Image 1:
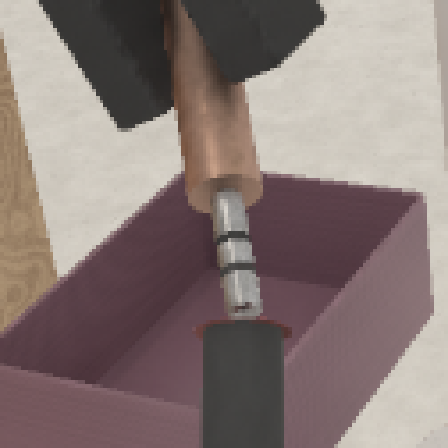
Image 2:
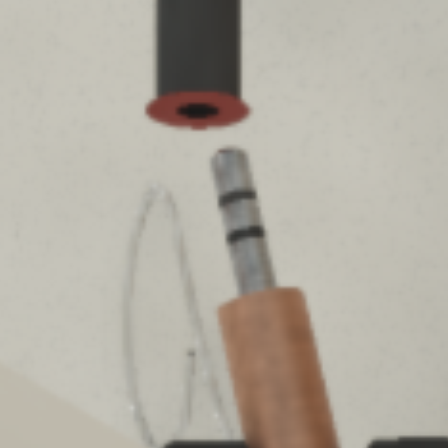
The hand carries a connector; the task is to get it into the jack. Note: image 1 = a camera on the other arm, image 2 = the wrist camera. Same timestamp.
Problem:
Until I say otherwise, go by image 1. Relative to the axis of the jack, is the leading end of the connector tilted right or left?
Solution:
Right
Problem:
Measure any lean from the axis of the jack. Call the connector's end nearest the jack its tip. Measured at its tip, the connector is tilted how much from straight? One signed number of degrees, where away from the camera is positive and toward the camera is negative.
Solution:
-9°
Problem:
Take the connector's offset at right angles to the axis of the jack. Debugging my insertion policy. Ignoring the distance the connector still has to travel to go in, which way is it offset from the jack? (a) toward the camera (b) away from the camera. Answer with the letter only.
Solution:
b
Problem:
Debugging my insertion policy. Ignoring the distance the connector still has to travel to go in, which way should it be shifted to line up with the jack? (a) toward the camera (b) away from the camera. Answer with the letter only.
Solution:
a
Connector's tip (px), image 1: x=245, y=315
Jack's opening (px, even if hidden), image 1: x=242, y=332
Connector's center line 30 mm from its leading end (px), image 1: x=205, y=68
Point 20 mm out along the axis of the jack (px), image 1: x=242, y=141
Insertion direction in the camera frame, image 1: [0.00, 0.95, -0.32]
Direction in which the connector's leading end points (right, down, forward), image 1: [0.14, 0.88, -0.45]
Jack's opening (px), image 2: x=197, y=110
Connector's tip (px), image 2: x=227, y=152
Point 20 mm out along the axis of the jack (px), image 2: x=196, y=333
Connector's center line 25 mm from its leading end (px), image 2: x=287, y=426
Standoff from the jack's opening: 2.9 mm
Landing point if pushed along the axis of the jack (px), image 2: x=227, y=121
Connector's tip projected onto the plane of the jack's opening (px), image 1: x=245, y=343
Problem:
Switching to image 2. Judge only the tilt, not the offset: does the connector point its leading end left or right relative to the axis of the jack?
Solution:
Left
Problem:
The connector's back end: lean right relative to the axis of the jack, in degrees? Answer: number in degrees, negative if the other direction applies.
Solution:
12
